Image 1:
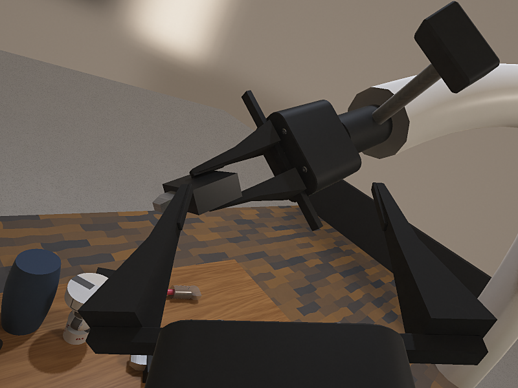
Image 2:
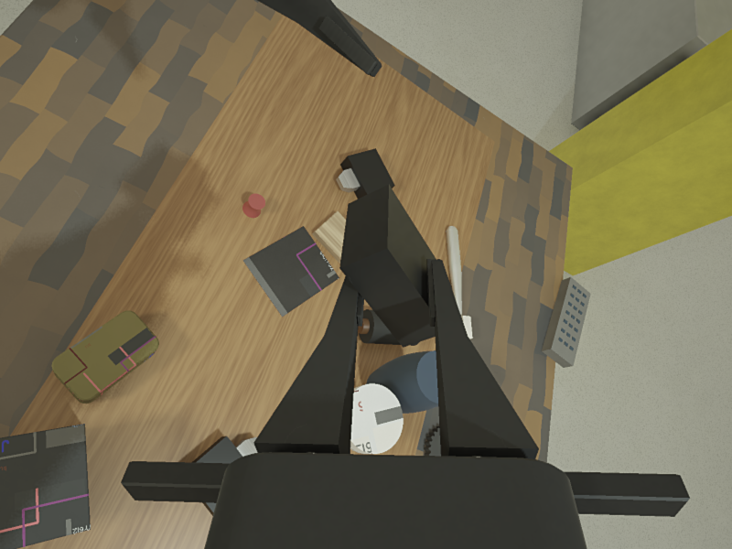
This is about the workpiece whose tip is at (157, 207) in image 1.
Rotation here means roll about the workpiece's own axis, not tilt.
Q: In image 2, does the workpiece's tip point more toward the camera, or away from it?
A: away

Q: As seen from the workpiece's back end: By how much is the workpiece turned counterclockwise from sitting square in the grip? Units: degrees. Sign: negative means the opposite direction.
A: 28
